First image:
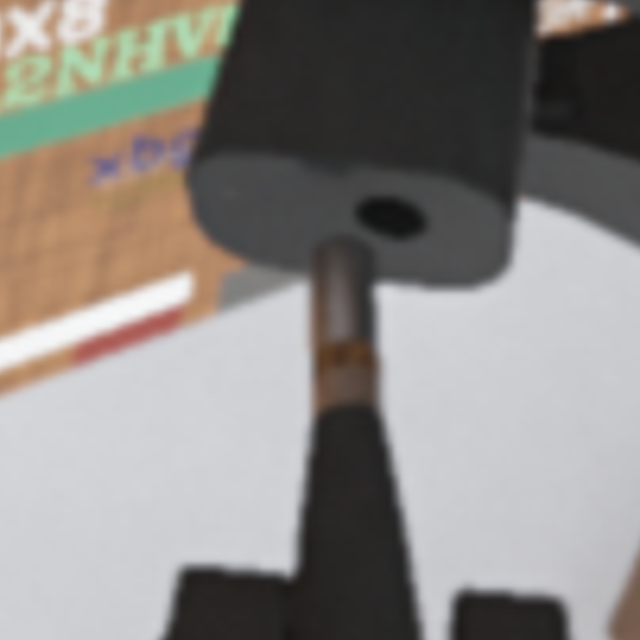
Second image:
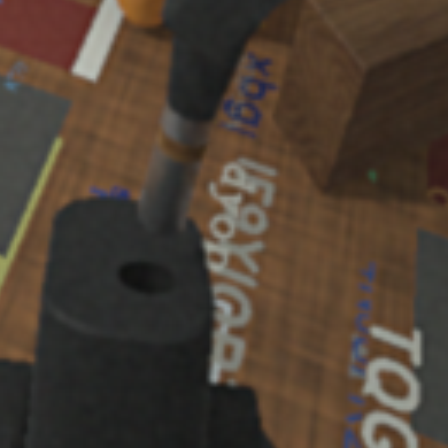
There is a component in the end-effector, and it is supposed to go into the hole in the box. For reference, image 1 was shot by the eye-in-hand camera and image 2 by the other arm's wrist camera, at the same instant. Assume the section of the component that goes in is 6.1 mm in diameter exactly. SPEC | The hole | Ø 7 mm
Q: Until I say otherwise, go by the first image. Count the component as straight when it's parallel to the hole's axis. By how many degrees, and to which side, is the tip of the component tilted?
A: 12° to the left
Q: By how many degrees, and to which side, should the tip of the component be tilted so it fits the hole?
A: 12° to the right
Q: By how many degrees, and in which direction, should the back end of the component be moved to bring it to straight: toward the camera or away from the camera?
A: 11°, away from the camera
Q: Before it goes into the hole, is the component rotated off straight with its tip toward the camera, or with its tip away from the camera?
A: It's rotated with its tip away from the camera.
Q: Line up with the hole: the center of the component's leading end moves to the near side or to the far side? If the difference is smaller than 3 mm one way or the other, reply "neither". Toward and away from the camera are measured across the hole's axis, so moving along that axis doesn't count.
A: neither
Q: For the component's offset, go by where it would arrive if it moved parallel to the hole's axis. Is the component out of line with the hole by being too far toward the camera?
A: Yes
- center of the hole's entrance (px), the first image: (391, 218)
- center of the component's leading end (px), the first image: (341, 257)
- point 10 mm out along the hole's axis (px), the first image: (371, 326)
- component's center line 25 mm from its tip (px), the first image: (352, 550)
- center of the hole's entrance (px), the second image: (146, 277)
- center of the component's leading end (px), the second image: (160, 218)
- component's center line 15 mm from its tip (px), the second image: (190, 109)
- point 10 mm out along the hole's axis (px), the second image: (154, 188)
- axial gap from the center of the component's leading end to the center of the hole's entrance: 5.1 mm
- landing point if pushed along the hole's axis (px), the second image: (156, 262)
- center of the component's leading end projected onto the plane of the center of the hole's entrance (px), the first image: (352, 204)
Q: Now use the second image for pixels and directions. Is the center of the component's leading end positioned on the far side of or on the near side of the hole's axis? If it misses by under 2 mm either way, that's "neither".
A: far side
